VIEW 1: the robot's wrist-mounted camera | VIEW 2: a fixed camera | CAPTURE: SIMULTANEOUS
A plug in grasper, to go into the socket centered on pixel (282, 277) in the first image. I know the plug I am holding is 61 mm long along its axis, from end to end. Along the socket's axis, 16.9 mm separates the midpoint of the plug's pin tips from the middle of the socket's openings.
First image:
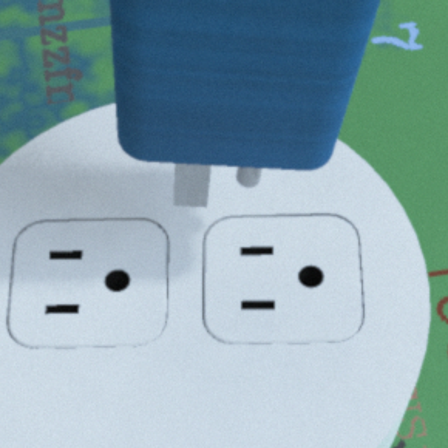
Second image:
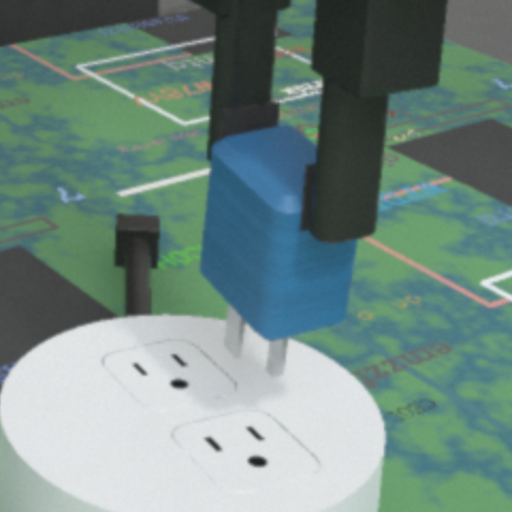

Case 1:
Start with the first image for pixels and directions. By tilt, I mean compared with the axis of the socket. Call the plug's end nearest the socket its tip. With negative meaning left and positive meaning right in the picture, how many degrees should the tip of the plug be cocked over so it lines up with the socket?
7°
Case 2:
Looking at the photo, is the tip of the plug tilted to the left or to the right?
To the left.
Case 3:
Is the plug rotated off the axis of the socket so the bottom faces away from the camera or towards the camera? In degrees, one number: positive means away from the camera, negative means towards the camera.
2
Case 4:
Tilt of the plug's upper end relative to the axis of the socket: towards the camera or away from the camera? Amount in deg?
Towards, 2°
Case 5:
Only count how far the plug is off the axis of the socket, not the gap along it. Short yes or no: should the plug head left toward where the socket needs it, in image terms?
No
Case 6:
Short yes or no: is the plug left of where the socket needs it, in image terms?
Yes
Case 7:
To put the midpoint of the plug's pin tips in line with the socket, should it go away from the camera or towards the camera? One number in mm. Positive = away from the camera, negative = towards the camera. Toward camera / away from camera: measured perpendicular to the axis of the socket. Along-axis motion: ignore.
-12.1
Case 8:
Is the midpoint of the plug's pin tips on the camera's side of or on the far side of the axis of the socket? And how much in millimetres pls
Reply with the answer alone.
Far side, 12.1 mm
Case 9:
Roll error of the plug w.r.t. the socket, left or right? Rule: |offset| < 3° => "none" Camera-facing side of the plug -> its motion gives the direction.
none
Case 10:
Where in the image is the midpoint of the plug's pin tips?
(217, 176)
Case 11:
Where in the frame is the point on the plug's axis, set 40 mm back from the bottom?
(236, 11)
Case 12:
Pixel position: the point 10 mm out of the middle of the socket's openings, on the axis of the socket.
(283, 249)
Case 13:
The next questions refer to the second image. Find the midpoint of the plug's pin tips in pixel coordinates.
(262, 358)
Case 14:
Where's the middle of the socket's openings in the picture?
(245, 449)
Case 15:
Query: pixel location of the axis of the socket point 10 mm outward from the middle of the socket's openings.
(247, 415)
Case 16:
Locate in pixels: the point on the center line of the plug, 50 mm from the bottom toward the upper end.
(283, 197)
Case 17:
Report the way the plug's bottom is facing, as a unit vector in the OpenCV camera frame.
[-0.04, 0.91, 0.40]
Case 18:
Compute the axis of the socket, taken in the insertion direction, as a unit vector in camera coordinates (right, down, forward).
[-0.03, 0.96, 0.28]
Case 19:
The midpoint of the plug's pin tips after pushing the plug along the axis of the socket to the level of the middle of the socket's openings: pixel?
(258, 414)
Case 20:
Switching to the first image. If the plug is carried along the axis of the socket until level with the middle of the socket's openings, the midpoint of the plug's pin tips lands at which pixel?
(221, 228)
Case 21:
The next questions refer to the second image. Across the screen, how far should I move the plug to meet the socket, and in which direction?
2.7 mm to the left
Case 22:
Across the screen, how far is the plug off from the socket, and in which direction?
2.7 mm to the right
